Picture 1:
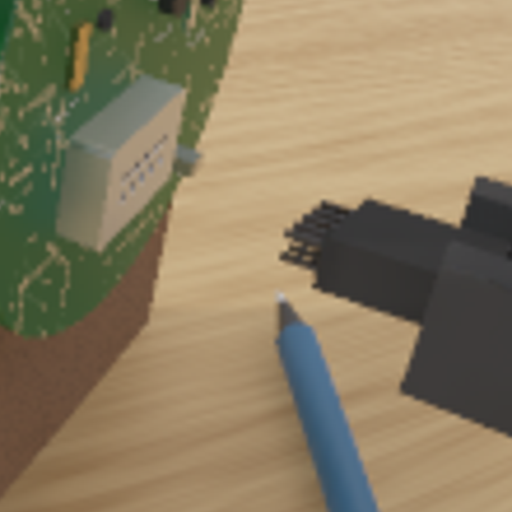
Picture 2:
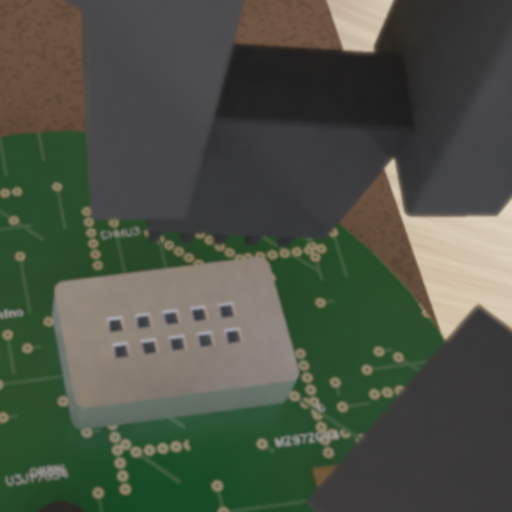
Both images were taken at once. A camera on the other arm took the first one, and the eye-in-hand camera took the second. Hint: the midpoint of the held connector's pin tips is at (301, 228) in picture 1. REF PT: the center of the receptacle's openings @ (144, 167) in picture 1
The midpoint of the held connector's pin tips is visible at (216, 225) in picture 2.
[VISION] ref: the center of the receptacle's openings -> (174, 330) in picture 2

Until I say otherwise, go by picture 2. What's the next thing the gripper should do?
Swing the held connector's rear end 8.1° left and 2.7° farther from the camera, pivoting on its tip. Roll it 7.4° counterclockwise, as seen from its rear end. Shift the held connector 1.3 mm left and 0.5 mm closer to the camera. Then push it straight in.
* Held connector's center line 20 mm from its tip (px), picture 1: (429, 270)
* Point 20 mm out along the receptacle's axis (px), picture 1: (265, 211)
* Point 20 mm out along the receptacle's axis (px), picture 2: (195, 253)
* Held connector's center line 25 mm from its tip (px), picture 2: (290, 111)
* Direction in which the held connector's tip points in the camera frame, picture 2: [-0.11, 0.44, 0.89]
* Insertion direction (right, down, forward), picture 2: [0.01, 0.52, 0.85]
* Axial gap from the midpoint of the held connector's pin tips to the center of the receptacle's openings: 26.1 mm
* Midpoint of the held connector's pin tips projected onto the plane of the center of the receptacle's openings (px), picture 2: (185, 329)
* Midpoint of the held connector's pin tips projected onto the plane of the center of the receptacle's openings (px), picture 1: (140, 170)
